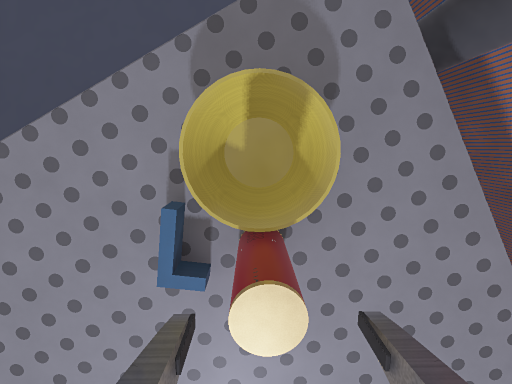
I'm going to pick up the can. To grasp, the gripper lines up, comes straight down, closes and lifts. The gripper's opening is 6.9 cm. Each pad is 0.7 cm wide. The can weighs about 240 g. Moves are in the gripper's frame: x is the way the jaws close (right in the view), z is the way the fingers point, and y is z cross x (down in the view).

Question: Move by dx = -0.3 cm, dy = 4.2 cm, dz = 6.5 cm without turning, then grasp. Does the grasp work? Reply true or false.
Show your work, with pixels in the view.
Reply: Open fingertips: (214, 312) and (313, 311)
Their height above the table: 12.4 cm
Way in: clear.
The fingers overlap it by 1.0 cm from their tips.
Width at the pads: 5.2 cm
Once gripped, the pads press on it head-on.
Weight: about 240 g
Center of mass: (264, 272), 0.1 cm horizontally from the middle of where it's gripped
The pads can hold that.
Answer: true

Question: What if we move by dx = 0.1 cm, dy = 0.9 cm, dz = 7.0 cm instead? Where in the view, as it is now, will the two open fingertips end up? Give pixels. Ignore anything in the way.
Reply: (218, 265) and (317, 264)

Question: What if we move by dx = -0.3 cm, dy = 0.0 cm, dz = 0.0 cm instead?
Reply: (188, 320) and (350, 317)

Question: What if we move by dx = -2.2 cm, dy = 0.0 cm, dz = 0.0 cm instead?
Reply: (142, 320) and (305, 318)

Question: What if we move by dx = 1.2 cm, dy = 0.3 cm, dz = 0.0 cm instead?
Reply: (224, 325) and (385, 323)

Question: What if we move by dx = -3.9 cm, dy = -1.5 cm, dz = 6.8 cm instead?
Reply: (157, 233) and (260, 232)

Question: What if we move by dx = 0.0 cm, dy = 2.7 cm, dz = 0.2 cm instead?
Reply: (199, 371) and (352, 368)

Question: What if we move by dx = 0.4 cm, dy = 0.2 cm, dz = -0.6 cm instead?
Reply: (202, 334) and (372, 331)
